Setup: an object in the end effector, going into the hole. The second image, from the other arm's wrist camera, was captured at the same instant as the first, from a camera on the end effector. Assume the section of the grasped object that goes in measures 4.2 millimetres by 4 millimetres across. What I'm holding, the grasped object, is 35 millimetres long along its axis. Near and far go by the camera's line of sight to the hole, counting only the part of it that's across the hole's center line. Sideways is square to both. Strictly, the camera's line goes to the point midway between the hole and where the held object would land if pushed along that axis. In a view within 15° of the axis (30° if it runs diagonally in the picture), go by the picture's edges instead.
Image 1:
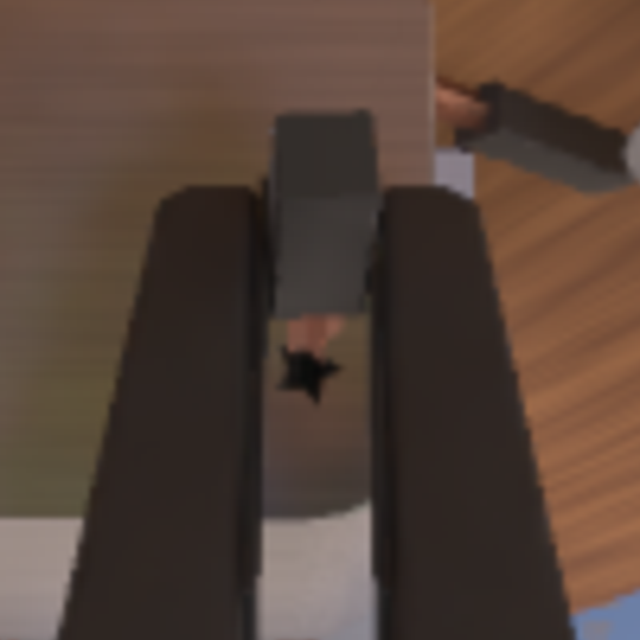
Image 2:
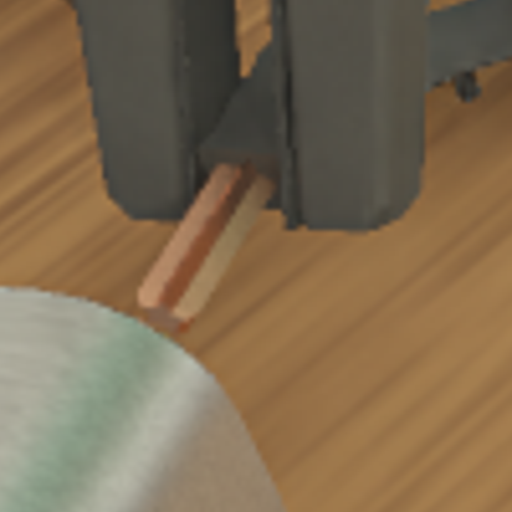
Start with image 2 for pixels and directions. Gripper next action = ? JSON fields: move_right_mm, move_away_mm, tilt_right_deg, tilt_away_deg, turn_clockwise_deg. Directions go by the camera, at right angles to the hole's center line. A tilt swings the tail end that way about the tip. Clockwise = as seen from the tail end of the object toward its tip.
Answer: {"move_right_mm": -0.1, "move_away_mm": 0.0, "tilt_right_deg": 0, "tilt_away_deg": 0, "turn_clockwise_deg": 4}
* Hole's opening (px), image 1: x=307, y=368
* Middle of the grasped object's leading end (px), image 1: x=310, y=335
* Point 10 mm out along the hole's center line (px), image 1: x=310, y=325
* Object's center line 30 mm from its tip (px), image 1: x=324, y=183
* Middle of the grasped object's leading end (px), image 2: x=162, y=317
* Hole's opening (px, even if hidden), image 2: x=107, y=404
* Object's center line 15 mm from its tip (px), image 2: x=259, y=161
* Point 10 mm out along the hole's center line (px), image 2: x=177, y=292
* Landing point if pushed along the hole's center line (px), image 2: x=108, y=405
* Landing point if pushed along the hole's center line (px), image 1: x=307, y=367
